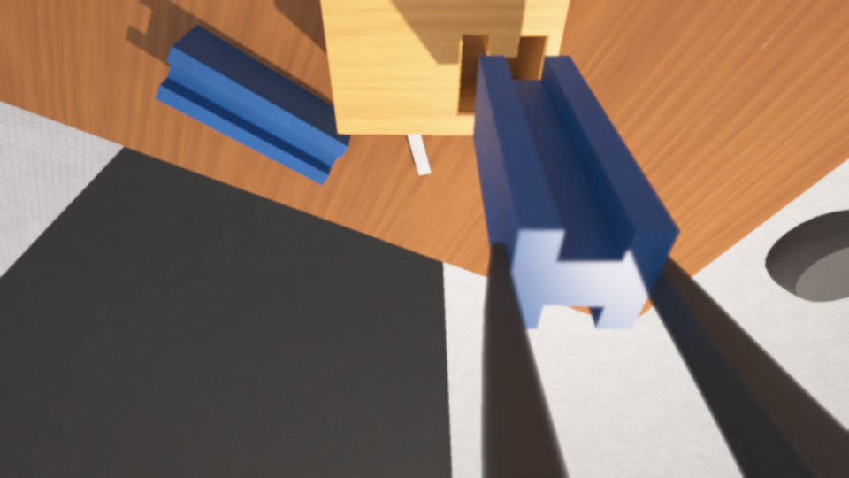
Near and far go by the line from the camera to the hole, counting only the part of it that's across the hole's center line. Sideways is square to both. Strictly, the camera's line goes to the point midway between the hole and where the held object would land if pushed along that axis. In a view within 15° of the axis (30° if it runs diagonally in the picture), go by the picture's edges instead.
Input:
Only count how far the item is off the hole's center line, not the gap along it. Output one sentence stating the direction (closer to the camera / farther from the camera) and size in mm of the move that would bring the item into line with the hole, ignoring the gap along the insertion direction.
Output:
Move it 2.0 mm farther from the camera.
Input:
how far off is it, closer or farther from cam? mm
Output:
closer, 2.0 mm
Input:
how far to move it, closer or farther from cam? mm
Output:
farther, 2.0 mm
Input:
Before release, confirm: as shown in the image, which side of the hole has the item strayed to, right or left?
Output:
Right
